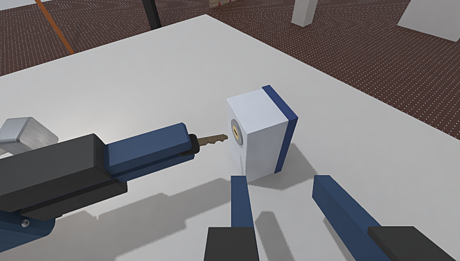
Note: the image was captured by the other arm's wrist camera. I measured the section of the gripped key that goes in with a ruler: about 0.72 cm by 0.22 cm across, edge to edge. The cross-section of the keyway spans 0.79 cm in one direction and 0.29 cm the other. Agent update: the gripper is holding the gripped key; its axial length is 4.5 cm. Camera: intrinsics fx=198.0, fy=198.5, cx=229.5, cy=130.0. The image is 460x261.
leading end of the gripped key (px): (227, 137)
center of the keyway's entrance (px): (235, 132)
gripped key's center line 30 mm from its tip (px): (194, 143)
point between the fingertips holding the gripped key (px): (190, 140)
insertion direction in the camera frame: [0.93, -0.29, 0.22]
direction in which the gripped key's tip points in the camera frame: [0.92, -0.16, 0.35]
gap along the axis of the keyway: 9 mm
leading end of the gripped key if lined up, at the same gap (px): (226, 135)
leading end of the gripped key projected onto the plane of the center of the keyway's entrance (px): (236, 134)
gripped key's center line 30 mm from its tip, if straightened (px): (195, 147)

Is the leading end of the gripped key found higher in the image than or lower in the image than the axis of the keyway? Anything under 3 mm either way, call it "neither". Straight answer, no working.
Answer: neither

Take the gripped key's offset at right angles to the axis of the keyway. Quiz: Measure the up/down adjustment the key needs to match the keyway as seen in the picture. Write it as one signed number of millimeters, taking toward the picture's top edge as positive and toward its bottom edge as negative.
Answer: +2 mm

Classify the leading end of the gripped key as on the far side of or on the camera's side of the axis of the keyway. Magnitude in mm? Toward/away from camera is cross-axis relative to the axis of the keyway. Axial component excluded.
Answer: Hard to tell from this view: somewhere between 12 mm to the camera's side and 4 mm to the far side. I'd look again from closer, or from another side.

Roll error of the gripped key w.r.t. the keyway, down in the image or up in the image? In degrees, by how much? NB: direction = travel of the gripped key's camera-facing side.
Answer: Hard to tell from this view: probably between 12 deg up and 46 deg down. A closer look or another angle would help.

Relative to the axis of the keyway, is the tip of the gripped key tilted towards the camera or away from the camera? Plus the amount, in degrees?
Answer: Unclear from this view: probably between 6 deg towards and 21 deg away. I'd look again from closer, or from another side.

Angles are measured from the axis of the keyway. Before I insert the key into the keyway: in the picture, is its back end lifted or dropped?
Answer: Lifted

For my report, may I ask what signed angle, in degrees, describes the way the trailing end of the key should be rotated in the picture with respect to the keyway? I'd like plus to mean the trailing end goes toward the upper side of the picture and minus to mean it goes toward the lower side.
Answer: -7°
